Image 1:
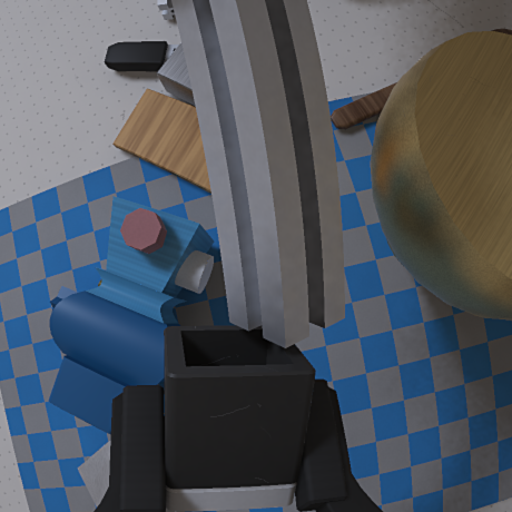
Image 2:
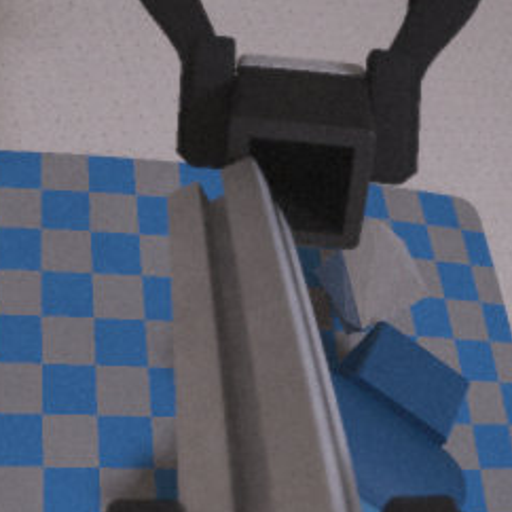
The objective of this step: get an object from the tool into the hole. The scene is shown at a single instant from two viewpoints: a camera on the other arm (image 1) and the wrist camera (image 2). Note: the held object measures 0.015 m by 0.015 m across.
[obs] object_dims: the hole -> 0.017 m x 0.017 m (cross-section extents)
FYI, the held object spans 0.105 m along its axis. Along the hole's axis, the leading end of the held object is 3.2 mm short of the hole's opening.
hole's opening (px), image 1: (232, 345)
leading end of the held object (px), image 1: (286, 320)
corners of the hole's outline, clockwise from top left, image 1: (180, 330), (268, 329), (294, 364), (185, 366)
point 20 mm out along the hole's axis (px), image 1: (235, 226)
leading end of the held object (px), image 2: (229, 212)
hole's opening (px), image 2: (297, 187)
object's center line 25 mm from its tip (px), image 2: (244, 298)
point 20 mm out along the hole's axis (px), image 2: (295, 261)
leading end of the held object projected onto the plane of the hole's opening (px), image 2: (231, 201)
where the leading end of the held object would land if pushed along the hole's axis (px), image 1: (285, 337)

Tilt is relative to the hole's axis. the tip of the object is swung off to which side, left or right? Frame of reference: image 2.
left

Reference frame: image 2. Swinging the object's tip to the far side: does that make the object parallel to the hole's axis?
no

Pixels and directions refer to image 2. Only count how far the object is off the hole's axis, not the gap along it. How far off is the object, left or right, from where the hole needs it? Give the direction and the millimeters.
10.6 mm left

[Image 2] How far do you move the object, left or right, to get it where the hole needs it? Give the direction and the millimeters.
10.6 mm right

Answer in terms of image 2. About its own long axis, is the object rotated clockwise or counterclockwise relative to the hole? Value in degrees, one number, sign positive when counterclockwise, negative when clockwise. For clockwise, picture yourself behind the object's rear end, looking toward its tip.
28

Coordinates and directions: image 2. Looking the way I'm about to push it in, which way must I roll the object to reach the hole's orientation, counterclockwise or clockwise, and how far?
Clockwise, 28°.

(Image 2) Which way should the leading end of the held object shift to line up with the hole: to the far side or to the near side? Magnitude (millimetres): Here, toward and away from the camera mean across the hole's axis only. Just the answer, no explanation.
3.9 mm to the near side
